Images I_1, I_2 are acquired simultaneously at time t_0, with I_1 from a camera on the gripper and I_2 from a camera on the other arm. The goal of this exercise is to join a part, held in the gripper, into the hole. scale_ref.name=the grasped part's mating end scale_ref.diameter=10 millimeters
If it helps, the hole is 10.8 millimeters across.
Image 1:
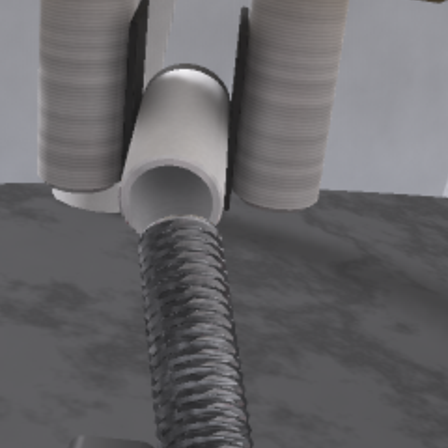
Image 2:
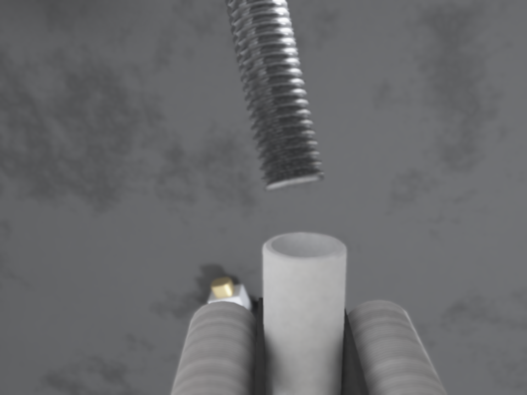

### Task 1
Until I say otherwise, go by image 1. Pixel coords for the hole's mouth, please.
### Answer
[170, 202]
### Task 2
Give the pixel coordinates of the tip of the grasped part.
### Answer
[179, 239]
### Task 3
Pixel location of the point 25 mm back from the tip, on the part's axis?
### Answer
[202, 427]
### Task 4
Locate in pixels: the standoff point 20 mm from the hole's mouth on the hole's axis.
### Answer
[156, 293]
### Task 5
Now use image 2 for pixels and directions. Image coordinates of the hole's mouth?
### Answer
[304, 244]
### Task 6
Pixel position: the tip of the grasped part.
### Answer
[294, 186]
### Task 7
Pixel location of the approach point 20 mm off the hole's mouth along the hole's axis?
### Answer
[306, 120]
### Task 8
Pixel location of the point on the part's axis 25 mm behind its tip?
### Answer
[262, 31]
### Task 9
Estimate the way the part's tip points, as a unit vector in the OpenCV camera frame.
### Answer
[0.20, 0.98, -0.07]
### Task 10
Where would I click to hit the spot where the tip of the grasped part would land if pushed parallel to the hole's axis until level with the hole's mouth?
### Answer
[294, 247]
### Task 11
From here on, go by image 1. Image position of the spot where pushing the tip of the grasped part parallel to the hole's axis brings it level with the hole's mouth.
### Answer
[184, 197]
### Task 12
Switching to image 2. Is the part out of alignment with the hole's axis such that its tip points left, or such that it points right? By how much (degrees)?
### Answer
right, 12 degrees
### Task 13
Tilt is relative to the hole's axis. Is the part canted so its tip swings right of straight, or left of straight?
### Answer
Right
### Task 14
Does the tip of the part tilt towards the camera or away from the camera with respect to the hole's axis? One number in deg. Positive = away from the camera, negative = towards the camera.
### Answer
-18
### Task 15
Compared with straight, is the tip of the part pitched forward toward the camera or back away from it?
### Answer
The tip is pitched forward toward the camera.
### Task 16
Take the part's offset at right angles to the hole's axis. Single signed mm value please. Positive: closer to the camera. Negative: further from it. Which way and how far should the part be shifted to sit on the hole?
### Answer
-1
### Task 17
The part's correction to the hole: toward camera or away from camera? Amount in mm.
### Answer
Away from camera, 1 mm.
